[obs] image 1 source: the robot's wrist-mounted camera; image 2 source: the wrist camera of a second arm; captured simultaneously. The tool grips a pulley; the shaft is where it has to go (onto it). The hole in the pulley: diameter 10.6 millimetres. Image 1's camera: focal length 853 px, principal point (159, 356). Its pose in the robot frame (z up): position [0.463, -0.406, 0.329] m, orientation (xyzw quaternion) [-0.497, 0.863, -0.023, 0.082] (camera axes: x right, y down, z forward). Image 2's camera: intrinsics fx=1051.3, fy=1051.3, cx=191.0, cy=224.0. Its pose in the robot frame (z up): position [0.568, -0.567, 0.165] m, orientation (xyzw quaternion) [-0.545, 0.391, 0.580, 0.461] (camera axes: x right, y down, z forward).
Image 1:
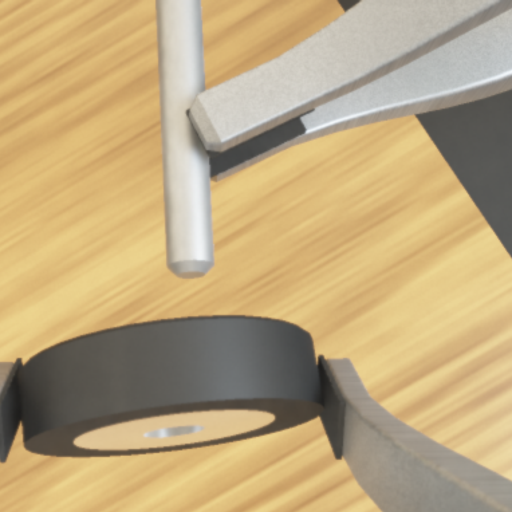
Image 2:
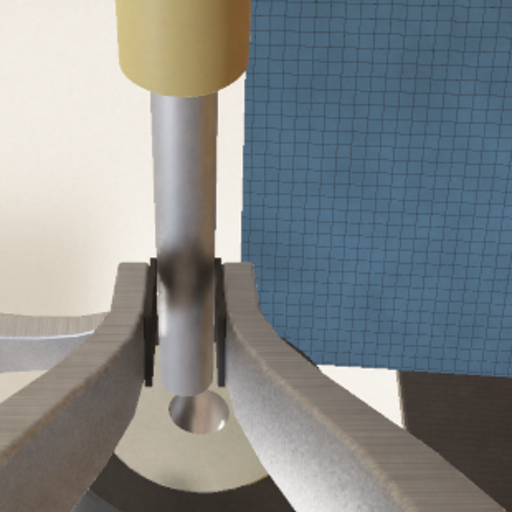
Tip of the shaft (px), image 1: (190, 275)
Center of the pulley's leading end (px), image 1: (165, 358)
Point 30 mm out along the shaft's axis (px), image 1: (198, 445)
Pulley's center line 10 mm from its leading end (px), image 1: (172, 414)
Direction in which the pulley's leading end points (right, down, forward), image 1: [-0.12, -0.96, 0.24]
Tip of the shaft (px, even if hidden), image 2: (186, 381)
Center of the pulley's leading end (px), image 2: (199, 410)
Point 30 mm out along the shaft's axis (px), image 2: (187, 486)
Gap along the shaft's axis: 14 mm
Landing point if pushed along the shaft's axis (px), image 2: (199, 357)
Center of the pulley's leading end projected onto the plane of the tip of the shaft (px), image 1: (162, 279)

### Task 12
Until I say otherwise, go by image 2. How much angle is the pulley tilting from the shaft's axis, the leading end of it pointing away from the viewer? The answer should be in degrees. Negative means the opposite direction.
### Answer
4.7

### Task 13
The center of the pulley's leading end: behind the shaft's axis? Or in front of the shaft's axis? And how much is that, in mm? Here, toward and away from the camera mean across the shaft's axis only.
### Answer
Behind, 5 mm

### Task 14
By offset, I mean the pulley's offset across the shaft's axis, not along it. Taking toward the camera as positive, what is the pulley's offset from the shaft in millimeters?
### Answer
-5 mm

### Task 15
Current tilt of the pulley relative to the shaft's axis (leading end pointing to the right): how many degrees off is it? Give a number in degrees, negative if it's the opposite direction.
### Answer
4.8

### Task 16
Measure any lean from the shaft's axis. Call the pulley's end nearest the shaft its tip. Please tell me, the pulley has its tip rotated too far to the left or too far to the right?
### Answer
Too far to the right.
